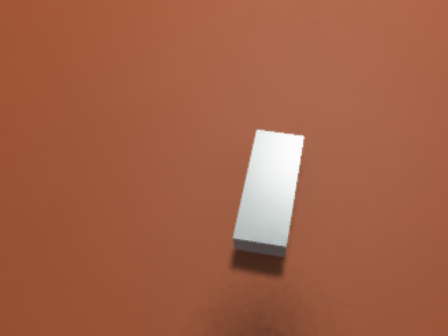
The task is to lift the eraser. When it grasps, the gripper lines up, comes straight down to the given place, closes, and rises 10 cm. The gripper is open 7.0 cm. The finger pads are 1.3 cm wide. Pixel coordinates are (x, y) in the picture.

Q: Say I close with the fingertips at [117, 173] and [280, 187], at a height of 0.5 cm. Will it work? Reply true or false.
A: false
